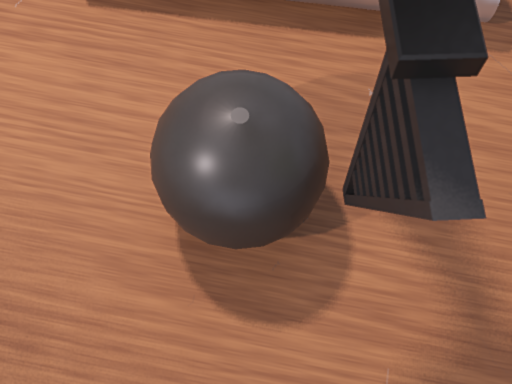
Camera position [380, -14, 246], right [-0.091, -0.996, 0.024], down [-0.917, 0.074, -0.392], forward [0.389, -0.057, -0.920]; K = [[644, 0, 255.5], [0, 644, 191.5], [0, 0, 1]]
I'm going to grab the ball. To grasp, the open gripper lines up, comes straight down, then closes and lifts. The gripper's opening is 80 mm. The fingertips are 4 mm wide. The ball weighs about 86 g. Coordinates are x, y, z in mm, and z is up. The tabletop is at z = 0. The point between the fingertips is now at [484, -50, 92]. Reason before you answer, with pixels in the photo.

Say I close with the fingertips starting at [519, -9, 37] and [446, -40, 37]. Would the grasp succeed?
Open fingertips: [195, 72] and [299, 249]
Their height above the table: 37 mm
Way in: clear.
The fingers overlap it by 28 mm from their tips.
Width at the pads: 63 mm
Once gripped, the pads press on it about 10° from head-on.
Weight: about 86 g
Center of mass: [239, 160], 2 mm horizontally from the middle of where it's gripped
The pads can hold that.
Answer: Yes
